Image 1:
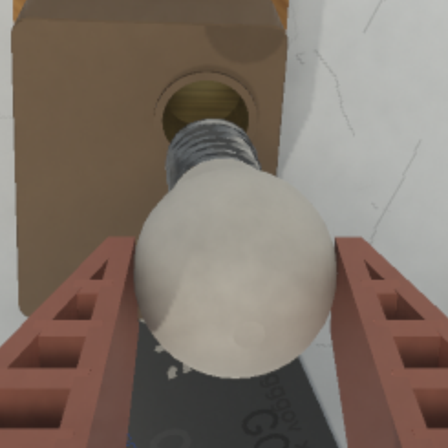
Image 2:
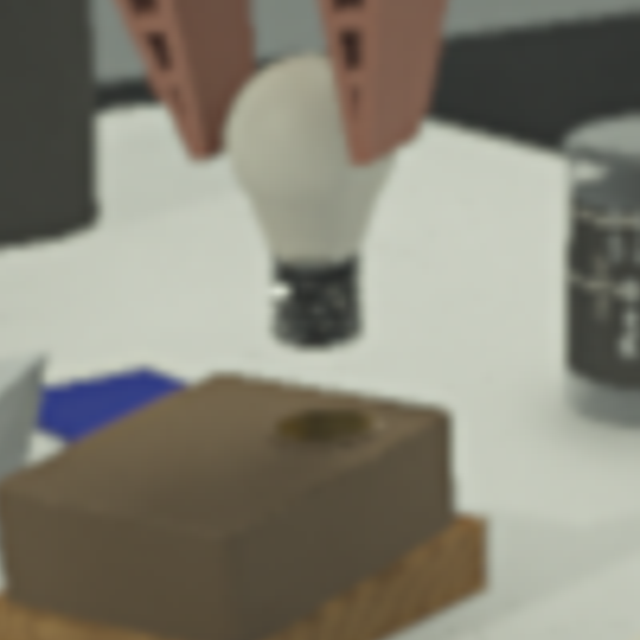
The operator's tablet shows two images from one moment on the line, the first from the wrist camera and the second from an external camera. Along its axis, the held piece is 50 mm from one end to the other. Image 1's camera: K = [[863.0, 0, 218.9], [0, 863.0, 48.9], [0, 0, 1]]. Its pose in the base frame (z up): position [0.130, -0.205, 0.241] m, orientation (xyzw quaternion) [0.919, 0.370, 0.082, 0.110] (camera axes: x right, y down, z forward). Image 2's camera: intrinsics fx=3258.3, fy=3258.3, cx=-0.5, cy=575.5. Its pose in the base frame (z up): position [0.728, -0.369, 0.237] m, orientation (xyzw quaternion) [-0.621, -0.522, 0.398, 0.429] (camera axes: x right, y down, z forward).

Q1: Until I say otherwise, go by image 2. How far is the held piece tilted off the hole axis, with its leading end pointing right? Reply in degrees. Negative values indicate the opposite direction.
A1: -2
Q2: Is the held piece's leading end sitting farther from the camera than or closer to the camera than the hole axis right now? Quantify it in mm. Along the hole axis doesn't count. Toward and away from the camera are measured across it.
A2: 0.0 mm
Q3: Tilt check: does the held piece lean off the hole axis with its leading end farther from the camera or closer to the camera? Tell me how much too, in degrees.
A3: farther, 2°
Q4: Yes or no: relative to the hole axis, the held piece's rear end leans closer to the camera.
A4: yes
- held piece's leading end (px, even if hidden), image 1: [210, 157]
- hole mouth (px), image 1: [205, 120]
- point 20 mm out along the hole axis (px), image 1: [211, 166]
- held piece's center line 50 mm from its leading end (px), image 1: [248, 333]
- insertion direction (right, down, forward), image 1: [-0.07, -0.34, 0.94]
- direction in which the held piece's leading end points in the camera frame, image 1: [-0.11, -0.34, 0.93]
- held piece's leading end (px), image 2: [317, 337]
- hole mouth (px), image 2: [323, 424]
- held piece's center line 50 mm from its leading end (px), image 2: [310, 61]
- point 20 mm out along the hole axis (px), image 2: [316, 318]
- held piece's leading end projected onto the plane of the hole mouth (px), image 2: [323, 424]
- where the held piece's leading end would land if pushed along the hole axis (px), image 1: [205, 120]
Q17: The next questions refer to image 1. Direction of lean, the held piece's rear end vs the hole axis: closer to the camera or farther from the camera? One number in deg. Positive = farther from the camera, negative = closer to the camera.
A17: 0
